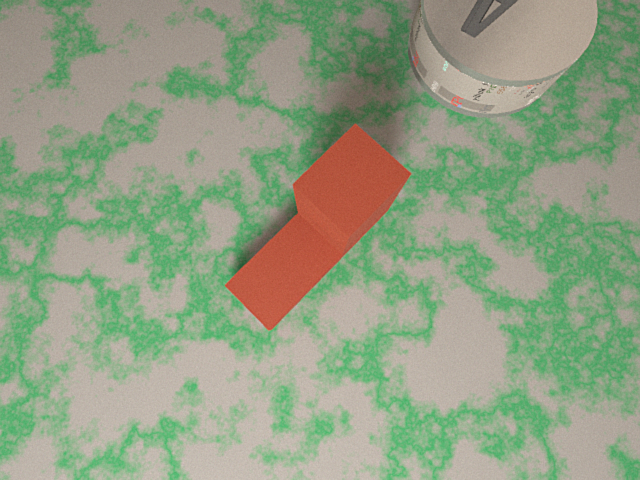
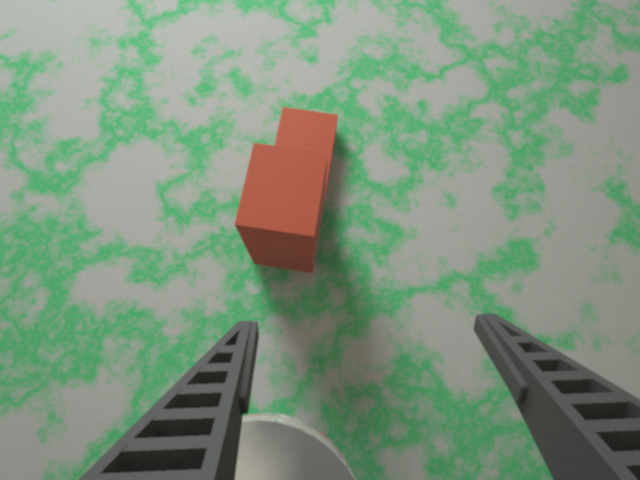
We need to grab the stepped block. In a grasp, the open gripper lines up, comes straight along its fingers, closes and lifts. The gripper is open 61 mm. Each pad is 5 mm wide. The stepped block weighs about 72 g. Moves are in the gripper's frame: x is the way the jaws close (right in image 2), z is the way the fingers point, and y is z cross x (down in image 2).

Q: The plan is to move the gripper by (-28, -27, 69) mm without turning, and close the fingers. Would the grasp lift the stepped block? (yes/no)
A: yes

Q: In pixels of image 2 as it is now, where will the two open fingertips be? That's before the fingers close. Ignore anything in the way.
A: (199, 166) and (351, 163)

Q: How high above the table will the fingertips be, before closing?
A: 53 mm

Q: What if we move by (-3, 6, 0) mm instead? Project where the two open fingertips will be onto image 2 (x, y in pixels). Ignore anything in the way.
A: (250, 346) and (460, 339)

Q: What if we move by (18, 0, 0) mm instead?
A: (323, 326) and (536, 319)

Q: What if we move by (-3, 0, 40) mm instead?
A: (260, 258) and (425, 254)

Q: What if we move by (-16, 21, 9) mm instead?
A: (216, 364) and (405, 358)

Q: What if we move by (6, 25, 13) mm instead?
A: (286, 364) and (466, 357)

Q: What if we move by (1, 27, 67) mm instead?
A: (279, 281) and (412, 278)

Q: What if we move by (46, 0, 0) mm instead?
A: (422, 323) and (632, 316)

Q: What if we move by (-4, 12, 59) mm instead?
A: (264, 262) and (408, 258)
